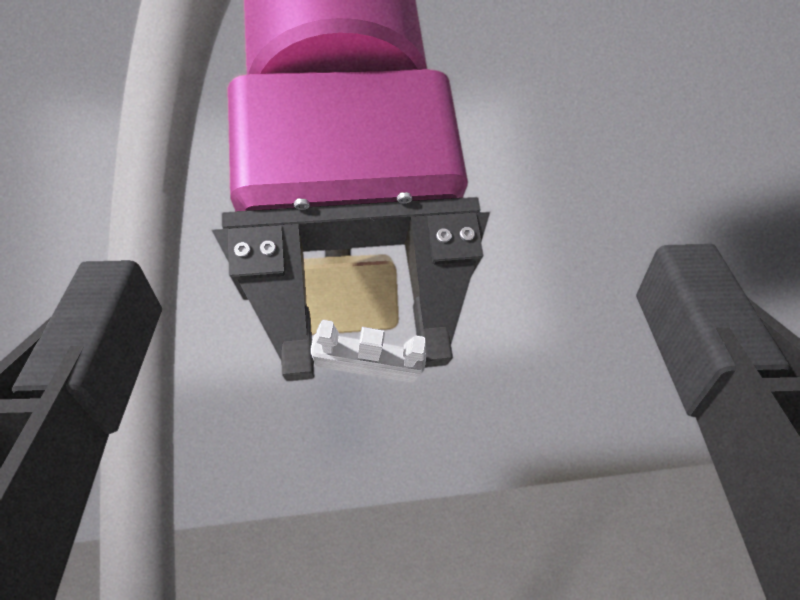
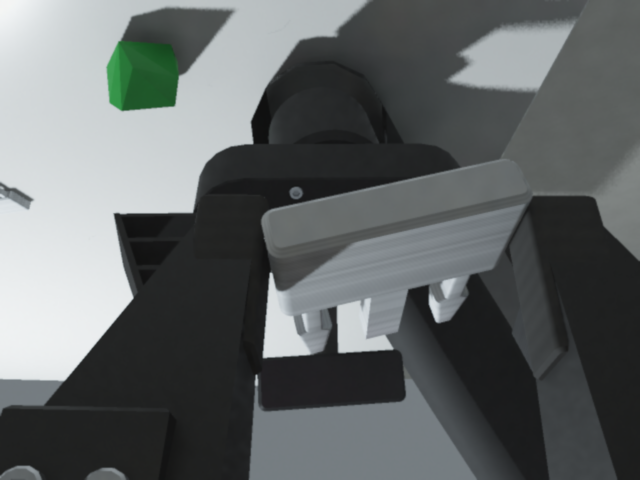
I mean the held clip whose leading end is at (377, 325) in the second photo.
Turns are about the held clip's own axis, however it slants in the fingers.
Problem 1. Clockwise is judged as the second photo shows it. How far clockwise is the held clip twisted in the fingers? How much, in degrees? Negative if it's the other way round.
-15
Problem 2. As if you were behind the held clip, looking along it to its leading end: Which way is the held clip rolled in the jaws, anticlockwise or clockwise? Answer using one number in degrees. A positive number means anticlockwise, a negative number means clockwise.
15
